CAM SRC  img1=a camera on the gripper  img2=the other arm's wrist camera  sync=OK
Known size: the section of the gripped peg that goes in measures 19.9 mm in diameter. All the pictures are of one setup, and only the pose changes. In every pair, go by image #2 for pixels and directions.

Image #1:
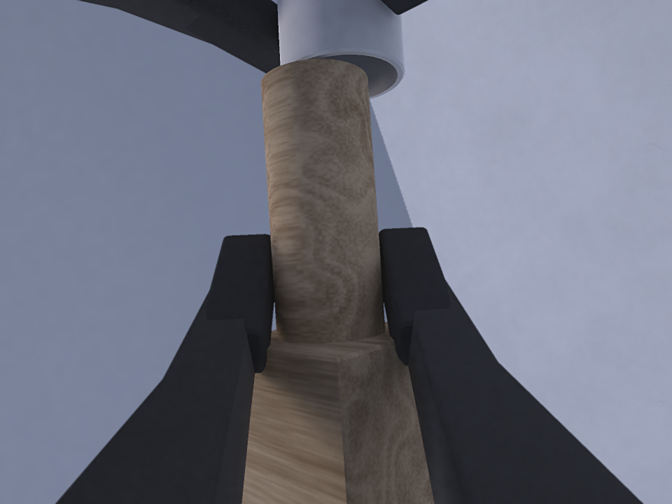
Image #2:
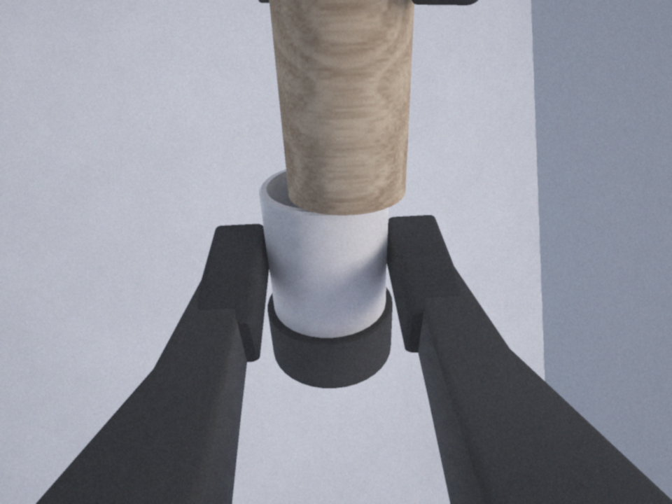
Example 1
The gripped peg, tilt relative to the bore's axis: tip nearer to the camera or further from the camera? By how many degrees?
1 degree nearer
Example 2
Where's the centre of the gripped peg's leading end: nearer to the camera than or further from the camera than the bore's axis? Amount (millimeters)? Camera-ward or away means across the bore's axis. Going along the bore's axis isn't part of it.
3.6 mm nearer
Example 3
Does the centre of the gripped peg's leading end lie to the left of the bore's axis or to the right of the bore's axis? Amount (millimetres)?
3.9 mm right
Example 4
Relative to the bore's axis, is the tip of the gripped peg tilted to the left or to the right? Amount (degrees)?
0 degrees
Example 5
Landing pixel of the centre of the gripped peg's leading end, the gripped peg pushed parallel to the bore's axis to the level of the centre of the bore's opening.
(346, 191)

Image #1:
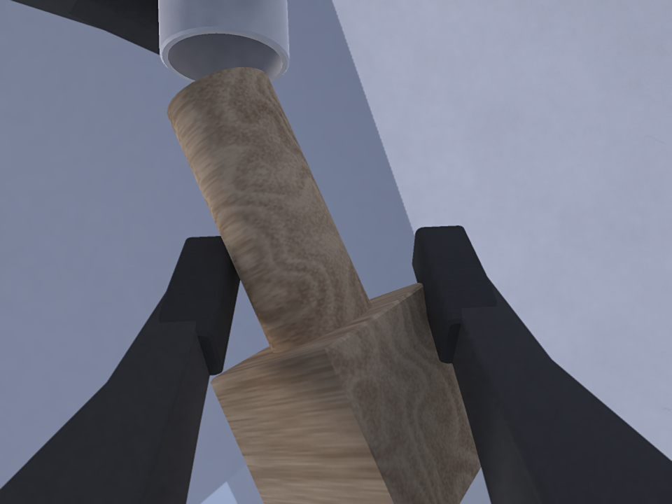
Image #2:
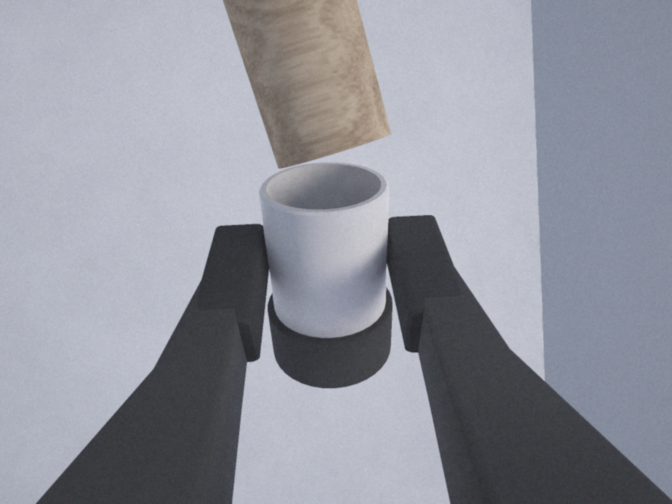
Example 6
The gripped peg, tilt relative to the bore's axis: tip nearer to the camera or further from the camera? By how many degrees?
16 degrees nearer
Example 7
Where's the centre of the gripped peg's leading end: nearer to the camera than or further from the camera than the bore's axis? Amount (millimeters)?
0.5 mm nearer
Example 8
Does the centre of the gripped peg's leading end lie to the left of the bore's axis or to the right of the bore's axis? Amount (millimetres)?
2.1 mm right
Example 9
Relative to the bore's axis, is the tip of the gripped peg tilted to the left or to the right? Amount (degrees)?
14 degrees right
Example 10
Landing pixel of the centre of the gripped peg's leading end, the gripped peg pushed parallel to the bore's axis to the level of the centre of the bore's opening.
(335, 184)
